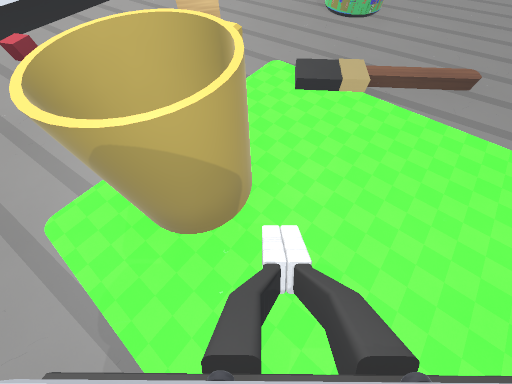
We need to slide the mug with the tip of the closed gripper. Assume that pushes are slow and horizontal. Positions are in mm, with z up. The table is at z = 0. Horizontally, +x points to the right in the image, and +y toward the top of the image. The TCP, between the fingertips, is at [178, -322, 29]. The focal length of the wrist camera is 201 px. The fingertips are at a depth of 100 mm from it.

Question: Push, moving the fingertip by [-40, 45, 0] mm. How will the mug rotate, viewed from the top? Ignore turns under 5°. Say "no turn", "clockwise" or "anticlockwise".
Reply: no turn
